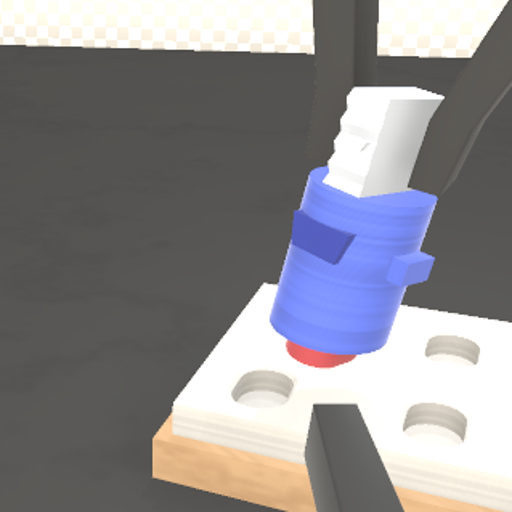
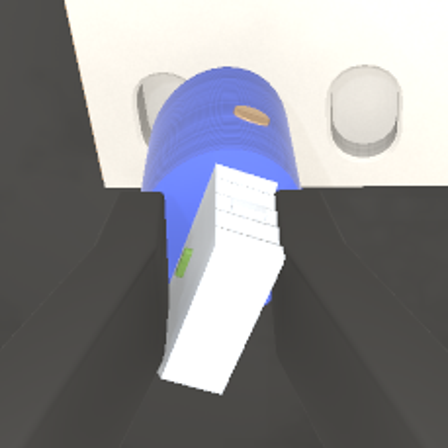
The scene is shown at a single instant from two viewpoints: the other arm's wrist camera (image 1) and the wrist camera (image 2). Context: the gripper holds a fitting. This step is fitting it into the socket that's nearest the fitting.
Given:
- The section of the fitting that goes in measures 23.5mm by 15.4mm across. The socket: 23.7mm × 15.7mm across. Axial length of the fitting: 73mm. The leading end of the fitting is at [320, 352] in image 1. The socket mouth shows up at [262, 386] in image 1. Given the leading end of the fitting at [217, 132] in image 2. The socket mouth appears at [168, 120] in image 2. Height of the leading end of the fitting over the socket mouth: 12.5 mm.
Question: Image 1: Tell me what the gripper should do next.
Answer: Swing the fitting's rear end 10° left, pivoting on its leading end. Turn it 25° counterclockwise, as seen from its rear end. Shift the fitting 15.1 mm left. Then guide it straight in.
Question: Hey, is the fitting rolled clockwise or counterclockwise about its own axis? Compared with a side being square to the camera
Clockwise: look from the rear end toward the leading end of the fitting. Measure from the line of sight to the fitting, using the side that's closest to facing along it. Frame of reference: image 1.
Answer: Clockwise
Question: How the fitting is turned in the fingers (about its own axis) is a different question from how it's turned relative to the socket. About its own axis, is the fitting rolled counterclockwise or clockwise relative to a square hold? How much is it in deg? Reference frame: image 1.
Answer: Clockwise, 20°
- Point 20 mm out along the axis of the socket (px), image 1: [267, 323]
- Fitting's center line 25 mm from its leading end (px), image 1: [346, 270]
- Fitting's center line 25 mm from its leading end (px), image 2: [218, 181]
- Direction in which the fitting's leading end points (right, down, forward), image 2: [0.01, -0.53, 0.85]
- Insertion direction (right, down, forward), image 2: [0.17, -0.59, 0.79]
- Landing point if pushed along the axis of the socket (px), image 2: [225, 107]
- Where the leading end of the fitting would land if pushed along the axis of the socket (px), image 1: [316, 391]
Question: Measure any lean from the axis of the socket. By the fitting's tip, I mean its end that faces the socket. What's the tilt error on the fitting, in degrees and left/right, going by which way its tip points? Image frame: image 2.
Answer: 7° left
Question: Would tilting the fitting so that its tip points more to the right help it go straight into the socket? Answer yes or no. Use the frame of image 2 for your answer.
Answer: yes
